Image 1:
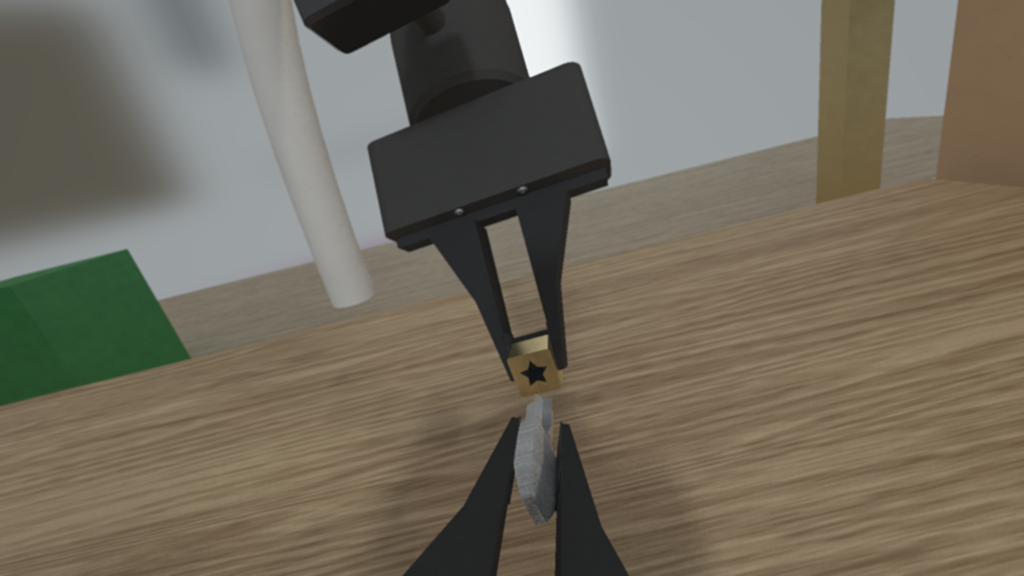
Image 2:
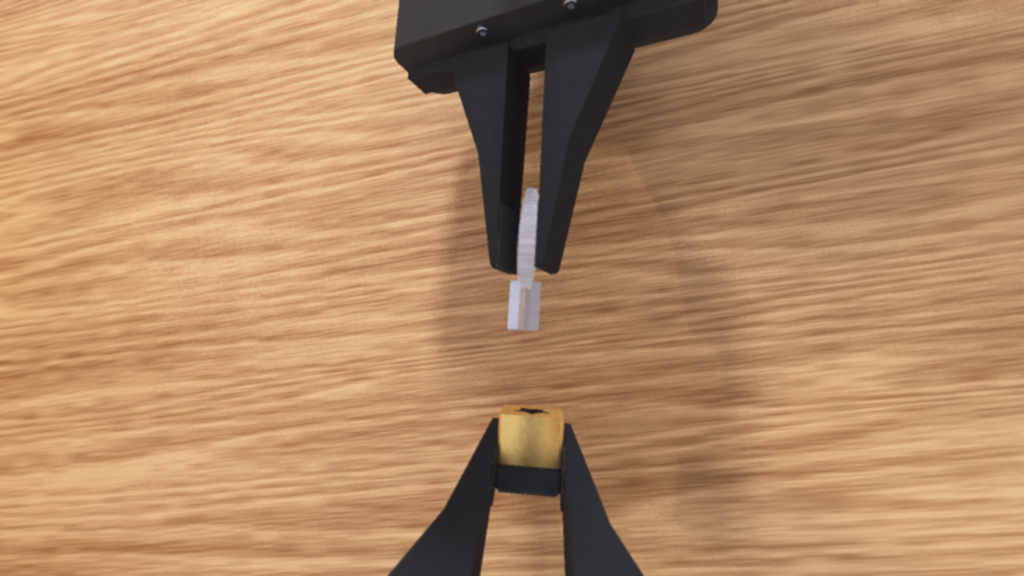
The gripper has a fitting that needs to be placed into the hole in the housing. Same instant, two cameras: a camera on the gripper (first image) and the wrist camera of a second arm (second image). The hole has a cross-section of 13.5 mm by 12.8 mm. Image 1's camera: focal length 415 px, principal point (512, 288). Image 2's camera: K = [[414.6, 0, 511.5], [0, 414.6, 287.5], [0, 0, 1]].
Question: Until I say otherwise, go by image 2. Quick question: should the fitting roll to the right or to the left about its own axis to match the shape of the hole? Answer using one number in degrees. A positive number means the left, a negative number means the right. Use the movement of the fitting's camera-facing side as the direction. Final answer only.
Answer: 5
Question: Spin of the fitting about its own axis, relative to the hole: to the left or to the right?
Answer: Right
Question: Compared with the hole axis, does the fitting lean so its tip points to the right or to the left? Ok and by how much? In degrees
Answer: 0°
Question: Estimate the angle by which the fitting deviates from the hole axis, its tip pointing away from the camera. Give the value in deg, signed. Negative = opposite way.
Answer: -2
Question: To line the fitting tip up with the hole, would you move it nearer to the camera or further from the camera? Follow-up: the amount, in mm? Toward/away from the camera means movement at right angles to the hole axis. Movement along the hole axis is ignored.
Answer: Further, 0.3 mm
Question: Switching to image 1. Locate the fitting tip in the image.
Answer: (541, 404)
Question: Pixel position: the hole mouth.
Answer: (534, 373)
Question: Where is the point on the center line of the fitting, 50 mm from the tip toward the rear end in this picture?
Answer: (534, 509)
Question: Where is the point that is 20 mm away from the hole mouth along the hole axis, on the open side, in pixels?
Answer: (531, 397)
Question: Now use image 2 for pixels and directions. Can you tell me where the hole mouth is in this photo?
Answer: (531, 410)
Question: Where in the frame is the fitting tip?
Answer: (522, 330)
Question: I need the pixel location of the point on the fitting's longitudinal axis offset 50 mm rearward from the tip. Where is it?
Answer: (530, 194)
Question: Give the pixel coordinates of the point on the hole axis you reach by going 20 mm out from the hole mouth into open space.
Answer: (535, 351)
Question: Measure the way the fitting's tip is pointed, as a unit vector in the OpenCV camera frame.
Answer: [-0.06, 0.98, -0.16]
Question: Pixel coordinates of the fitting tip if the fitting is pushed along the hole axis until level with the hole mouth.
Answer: (517, 410)
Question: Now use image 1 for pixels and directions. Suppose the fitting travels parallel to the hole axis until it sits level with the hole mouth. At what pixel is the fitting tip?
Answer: (544, 370)
